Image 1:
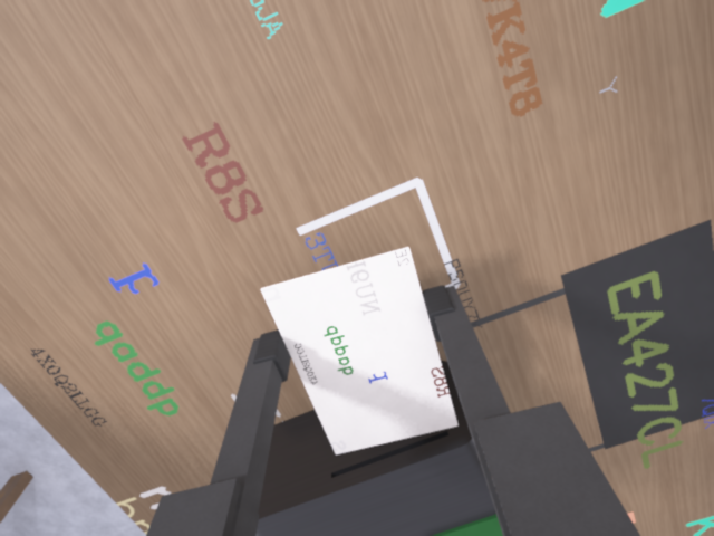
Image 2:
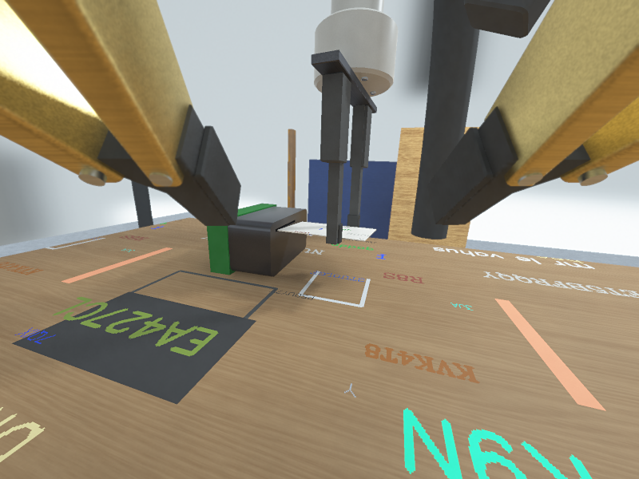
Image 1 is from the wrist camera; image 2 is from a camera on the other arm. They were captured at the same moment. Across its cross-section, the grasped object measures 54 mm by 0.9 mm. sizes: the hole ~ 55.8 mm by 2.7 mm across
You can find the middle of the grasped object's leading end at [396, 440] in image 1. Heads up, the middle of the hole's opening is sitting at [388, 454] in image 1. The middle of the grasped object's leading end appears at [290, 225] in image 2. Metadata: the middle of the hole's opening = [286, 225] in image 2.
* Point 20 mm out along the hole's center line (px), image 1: [370, 423]
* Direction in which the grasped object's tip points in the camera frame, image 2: [-0.92, -0.12, 0.37]
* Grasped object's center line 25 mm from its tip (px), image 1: [380, 397]
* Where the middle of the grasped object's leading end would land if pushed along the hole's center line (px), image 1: [403, 452]
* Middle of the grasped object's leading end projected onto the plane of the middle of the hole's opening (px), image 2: [283, 225]
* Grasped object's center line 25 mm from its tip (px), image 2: [312, 228]
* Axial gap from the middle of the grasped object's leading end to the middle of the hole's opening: 8.0 mm
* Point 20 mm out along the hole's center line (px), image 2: [303, 226]

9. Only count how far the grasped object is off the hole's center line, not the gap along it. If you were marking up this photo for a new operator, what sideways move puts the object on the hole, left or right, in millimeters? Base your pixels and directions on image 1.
Left, 6.0 mm

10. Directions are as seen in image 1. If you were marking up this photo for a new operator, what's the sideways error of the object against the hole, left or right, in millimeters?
Right, 6.0 mm

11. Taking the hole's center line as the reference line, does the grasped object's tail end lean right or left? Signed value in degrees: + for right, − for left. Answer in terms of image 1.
+7

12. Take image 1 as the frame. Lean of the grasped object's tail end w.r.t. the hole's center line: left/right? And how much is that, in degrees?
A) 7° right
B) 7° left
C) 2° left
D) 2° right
A
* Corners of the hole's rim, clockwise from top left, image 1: [331, 473], [447, 430], [448, 435], [331, 478]

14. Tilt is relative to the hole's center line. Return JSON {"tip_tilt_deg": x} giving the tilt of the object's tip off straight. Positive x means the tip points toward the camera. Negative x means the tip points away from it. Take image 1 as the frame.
{"tip_tilt_deg": -3}

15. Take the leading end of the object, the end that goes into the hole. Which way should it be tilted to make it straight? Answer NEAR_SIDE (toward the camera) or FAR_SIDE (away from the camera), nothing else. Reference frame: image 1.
NEAR_SIDE

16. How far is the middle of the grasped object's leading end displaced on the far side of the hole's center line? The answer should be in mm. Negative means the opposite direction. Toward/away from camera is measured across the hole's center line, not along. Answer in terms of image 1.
-3.4

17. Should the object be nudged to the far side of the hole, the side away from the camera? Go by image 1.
Yes

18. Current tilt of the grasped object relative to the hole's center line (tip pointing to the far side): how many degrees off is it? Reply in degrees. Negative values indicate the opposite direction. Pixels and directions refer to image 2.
+8
